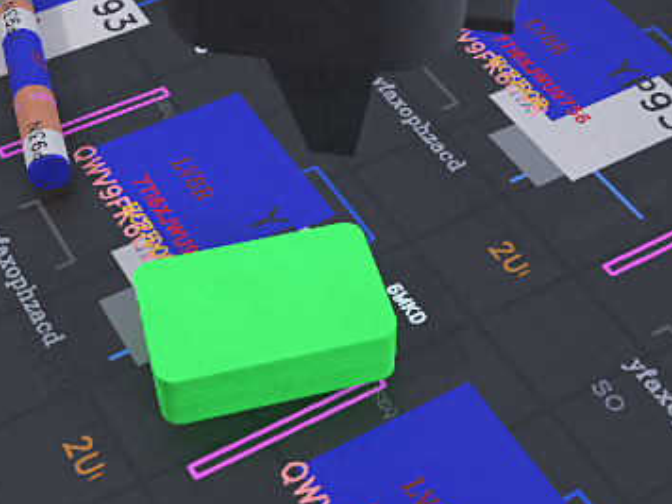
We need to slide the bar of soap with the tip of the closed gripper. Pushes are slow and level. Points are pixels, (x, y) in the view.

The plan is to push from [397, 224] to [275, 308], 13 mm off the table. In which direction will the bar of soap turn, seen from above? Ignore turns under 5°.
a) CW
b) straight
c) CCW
b

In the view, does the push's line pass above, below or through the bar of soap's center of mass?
Through it

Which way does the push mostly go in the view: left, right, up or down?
left
